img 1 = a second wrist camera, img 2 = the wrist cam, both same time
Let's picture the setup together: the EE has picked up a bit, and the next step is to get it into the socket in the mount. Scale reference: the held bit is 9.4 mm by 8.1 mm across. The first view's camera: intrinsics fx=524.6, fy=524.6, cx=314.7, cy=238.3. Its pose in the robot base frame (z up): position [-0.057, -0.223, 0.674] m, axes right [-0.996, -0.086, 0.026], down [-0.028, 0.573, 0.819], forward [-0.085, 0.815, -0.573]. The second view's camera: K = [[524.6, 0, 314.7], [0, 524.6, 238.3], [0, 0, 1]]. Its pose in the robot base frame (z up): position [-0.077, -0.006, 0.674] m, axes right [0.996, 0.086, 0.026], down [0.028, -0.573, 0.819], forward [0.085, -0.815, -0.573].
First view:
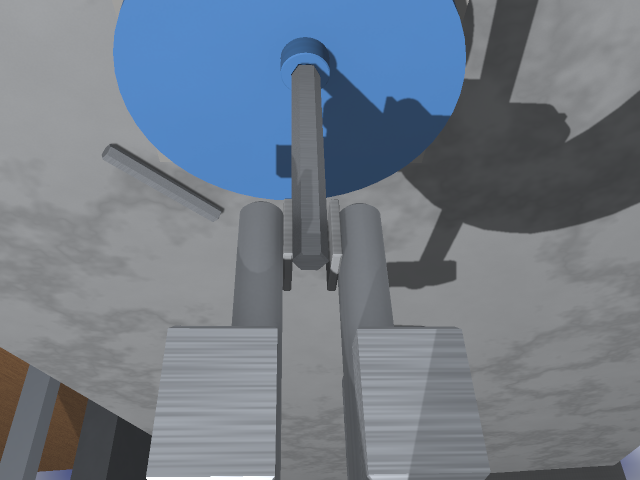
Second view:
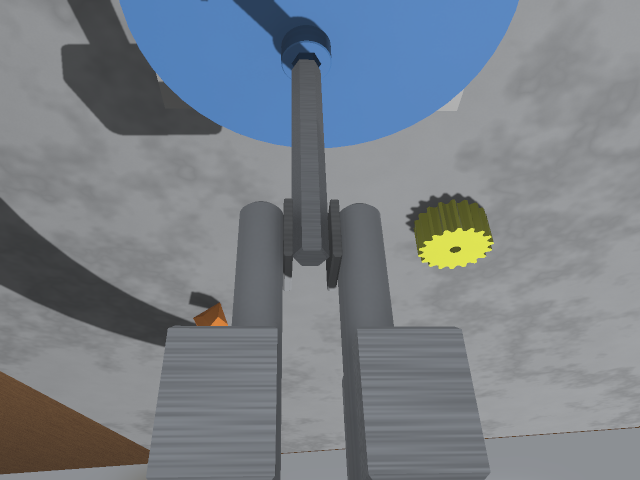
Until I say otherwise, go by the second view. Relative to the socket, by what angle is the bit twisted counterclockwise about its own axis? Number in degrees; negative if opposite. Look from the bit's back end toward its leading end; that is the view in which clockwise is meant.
-1.5
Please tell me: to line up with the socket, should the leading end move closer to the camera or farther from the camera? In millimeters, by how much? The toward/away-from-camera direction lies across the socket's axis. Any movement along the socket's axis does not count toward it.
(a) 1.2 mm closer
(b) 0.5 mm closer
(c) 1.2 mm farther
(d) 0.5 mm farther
a
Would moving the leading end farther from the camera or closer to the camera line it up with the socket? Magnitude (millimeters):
closer, 1.2 mm
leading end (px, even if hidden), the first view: (305, 74)
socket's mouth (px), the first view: (305, 74)
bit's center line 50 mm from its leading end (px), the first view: (308, 191)
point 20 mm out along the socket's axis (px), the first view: (306, 116)
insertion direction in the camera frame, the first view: [-0.03, -0.82, 0.57]
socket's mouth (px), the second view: (306, 63)
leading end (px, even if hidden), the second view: (306, 69)
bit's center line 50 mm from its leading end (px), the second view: (309, 186)
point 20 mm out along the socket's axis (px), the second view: (307, 105)
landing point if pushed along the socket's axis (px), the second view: (306, 66)
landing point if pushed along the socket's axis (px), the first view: (305, 71)
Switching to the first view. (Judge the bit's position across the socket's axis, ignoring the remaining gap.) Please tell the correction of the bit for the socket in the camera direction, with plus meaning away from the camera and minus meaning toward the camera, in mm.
+1.2 mm
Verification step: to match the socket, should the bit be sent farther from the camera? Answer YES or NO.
YES
